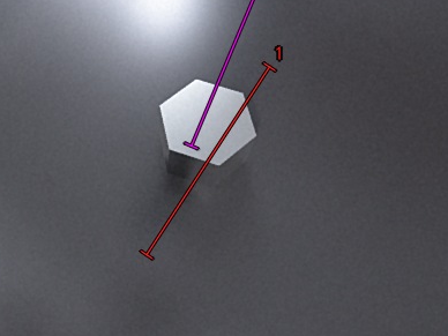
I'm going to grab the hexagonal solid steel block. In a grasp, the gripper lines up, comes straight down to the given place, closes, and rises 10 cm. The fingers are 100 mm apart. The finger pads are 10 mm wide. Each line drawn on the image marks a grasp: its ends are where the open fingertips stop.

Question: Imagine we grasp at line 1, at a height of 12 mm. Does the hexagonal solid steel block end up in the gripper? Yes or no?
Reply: Yes
